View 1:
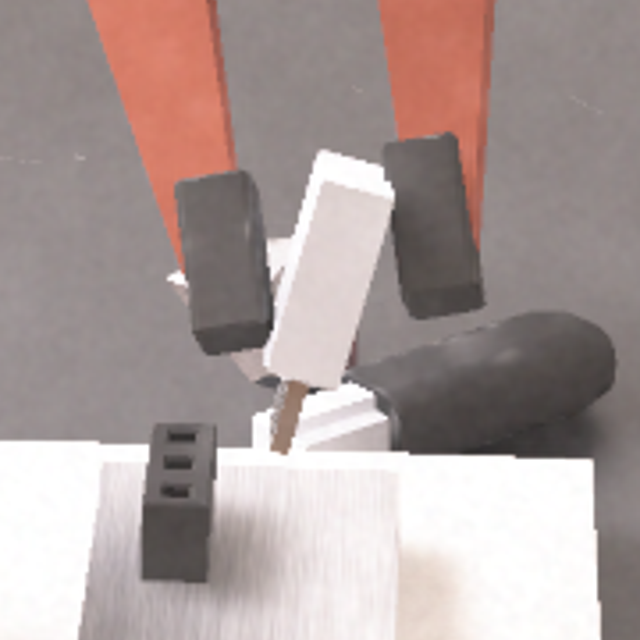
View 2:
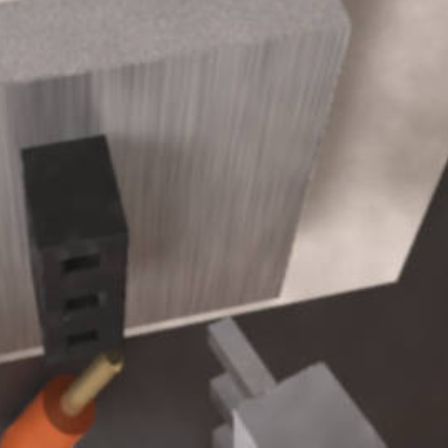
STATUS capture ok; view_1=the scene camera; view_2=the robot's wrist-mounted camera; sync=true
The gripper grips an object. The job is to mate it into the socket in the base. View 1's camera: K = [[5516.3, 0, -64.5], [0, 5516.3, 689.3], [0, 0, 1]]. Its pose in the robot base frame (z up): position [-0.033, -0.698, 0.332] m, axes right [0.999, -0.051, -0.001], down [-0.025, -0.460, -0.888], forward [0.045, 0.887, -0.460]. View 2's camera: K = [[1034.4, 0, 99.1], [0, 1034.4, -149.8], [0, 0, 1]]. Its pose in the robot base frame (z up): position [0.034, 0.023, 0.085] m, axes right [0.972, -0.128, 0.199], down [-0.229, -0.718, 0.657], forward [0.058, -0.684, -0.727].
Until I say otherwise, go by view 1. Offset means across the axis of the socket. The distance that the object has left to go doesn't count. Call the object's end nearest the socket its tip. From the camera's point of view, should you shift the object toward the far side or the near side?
The far side
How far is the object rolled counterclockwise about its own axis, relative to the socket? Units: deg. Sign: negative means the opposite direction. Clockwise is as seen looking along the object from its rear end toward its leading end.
0.0
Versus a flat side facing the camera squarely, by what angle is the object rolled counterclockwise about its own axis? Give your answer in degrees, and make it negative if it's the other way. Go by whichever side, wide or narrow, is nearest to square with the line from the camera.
3.5
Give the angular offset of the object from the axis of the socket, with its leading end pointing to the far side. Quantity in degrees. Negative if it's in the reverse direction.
-14.4
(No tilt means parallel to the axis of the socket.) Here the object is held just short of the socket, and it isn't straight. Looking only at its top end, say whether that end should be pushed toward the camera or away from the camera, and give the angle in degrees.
Toward the camera, 14.4°
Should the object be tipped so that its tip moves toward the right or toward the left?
Its tip should move toward the right.
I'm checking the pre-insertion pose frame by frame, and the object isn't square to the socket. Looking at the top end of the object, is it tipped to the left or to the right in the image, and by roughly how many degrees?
To the right, about 14.6°
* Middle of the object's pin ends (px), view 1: (278, 440)
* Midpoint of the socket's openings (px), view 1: (180, 462)
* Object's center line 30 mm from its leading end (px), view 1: (346, 206)
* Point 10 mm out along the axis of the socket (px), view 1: (181, 389)
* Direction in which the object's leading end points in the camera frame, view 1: [-0.26, 0.94, 0.23]
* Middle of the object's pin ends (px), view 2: (220, 383)
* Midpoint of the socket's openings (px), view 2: (84, 305)
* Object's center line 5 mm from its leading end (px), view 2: (248, 426)
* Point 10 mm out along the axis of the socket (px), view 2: (105, 415)
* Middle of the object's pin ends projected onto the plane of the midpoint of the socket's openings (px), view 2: (201, 314)
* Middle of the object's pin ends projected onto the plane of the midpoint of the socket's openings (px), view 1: (276, 490)
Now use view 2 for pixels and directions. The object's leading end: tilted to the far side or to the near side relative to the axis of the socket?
Far side
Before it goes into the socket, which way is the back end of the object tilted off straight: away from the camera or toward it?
The back end is tilted 12.7° toward the camera.
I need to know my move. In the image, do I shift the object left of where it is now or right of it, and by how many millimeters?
Left of it, 11.1 mm
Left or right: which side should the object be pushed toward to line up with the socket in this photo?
left
